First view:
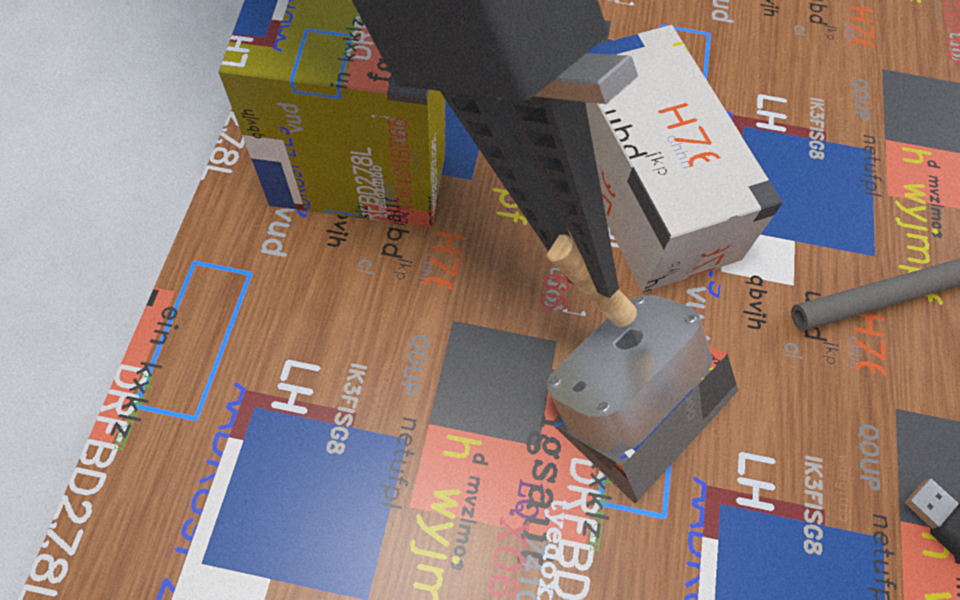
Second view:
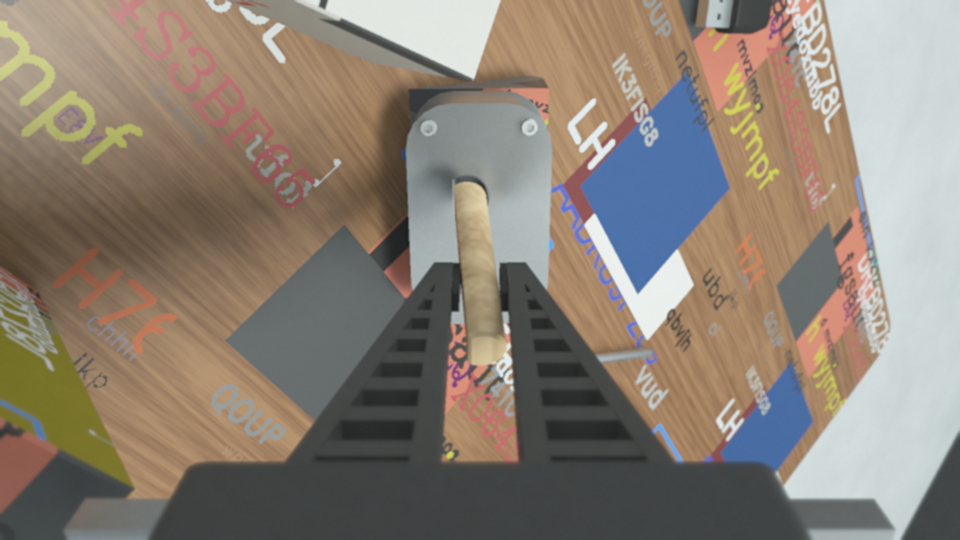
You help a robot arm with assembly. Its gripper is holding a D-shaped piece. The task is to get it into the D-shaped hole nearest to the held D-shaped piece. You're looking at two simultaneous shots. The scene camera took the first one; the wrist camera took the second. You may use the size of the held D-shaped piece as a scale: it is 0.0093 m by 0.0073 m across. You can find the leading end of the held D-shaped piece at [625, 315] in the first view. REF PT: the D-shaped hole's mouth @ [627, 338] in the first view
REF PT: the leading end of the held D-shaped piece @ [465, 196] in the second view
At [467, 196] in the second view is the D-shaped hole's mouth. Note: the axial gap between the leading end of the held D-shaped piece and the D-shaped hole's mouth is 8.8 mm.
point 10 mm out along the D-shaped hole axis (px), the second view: [466, 208]
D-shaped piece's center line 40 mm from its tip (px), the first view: [570, 259]
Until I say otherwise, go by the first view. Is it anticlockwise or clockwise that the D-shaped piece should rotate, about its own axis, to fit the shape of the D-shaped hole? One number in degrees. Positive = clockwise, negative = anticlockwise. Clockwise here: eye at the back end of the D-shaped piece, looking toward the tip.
0
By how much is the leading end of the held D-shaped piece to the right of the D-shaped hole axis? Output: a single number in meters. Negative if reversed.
0.0019
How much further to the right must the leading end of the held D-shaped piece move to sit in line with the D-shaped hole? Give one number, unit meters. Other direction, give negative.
-0.0019
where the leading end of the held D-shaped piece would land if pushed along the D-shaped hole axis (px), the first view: [632, 333]
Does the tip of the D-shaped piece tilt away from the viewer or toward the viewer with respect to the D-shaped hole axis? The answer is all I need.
away
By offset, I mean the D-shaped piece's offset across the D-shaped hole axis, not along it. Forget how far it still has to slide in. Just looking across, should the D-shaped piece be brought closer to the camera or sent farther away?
closer
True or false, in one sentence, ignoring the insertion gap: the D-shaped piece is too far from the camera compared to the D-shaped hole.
True, it is too far from the camera.
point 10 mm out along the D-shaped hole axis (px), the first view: [619, 317]
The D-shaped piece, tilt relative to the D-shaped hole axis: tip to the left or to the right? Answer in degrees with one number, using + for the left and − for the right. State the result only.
-14
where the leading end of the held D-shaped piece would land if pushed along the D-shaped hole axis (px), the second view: [466, 186]
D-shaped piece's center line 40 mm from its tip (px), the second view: [479, 320]
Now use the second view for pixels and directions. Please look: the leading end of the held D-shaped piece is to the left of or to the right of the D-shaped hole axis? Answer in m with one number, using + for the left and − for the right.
0.0003
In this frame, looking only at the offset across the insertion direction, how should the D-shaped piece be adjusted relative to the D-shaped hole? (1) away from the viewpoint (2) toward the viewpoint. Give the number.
1
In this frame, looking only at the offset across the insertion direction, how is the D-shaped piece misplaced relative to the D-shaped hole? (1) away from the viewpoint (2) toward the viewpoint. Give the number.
2
